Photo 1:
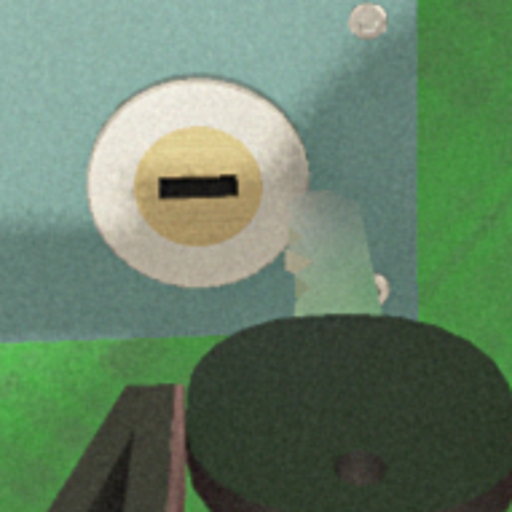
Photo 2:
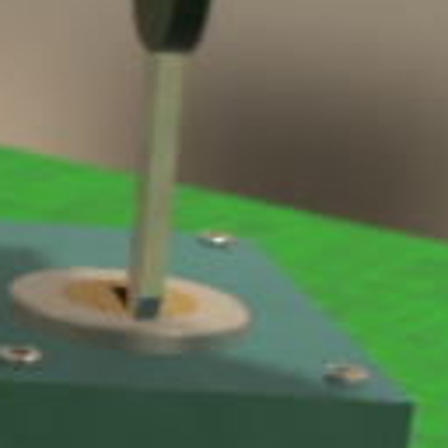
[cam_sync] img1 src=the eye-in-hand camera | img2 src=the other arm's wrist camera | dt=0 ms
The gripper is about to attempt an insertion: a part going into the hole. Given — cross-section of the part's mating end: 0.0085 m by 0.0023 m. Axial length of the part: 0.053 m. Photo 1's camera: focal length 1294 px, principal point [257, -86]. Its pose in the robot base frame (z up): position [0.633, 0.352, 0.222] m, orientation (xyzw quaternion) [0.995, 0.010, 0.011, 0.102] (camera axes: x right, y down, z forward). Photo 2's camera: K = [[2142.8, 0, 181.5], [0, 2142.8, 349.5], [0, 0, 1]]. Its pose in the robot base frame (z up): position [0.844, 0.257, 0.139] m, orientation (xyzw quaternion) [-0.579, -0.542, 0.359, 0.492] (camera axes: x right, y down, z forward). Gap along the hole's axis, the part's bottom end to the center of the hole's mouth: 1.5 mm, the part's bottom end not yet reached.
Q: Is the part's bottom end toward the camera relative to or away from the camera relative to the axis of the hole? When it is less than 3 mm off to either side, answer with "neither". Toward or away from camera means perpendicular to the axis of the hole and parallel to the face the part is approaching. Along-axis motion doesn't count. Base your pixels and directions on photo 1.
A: neither

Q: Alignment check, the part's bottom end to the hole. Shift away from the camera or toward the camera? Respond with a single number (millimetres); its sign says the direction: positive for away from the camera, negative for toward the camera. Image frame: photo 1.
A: -1.6
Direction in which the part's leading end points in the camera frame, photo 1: [-0.02, -0.24, 0.97]
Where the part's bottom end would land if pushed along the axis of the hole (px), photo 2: [140, 331]
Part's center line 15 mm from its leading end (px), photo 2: [154, 165]
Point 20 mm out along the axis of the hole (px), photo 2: [151, 108]
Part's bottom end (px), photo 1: [317, 200]

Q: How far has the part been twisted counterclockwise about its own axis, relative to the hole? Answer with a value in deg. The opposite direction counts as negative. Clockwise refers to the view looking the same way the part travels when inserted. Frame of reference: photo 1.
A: -1
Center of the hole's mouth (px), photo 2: [129, 297]

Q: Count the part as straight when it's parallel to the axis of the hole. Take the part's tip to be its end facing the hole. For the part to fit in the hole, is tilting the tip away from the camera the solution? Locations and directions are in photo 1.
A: Yes

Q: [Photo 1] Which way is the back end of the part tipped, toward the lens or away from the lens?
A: Away from the lens
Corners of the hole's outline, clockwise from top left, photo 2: [109, 286], [134, 287], [150, 309], [124, 308]
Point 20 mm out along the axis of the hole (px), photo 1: [192, 271]
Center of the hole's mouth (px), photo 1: [198, 187]
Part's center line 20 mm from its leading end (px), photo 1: [331, 294]
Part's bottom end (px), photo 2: [142, 316]
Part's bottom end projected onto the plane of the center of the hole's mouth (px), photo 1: [316, 194]

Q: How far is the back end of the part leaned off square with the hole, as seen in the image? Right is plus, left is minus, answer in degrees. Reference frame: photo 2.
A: -2°

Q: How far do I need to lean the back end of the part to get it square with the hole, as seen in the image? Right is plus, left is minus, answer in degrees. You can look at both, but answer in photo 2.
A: 2°

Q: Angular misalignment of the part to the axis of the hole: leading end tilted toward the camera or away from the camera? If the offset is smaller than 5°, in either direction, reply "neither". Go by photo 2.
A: neither

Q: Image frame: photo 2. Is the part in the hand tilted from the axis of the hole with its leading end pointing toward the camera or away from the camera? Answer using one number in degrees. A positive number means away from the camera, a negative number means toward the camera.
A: 1
